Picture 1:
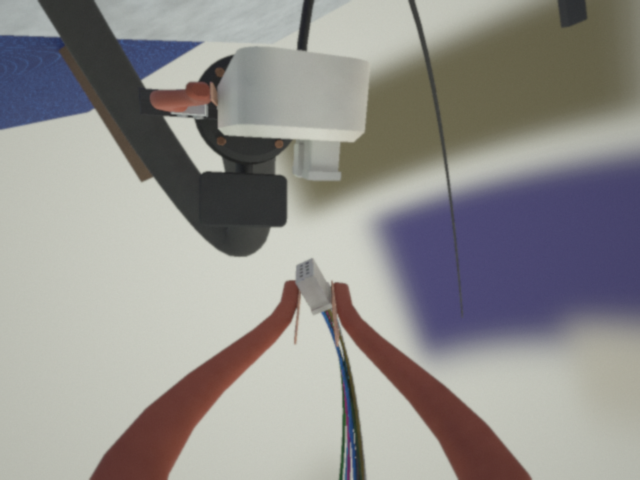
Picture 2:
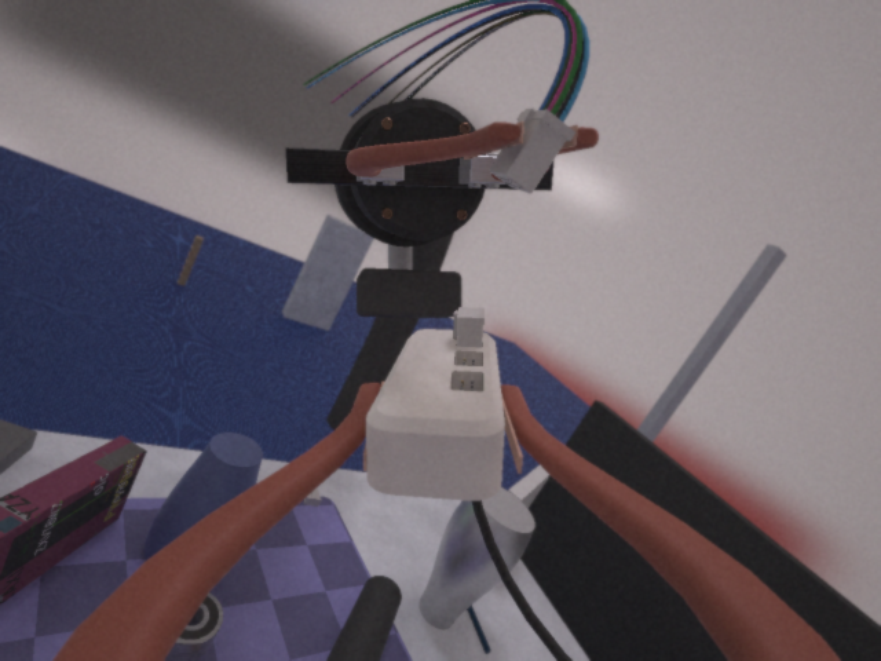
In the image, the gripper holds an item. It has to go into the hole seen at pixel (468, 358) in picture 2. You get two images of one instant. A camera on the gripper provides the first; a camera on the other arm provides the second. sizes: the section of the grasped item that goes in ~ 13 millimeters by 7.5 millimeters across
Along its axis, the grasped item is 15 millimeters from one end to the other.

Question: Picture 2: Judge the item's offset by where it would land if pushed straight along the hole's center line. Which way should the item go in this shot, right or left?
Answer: It should go left.

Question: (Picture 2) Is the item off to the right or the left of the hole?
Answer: It's off to the right.

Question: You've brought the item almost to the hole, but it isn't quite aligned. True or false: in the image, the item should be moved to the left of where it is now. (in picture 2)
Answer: True

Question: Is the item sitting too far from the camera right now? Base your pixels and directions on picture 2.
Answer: No

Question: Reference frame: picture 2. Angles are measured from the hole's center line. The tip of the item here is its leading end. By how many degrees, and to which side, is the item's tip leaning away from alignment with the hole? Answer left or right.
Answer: 30.6 degrees, left

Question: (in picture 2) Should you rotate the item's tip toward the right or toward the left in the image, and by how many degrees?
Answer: Toward the right, 30.6°
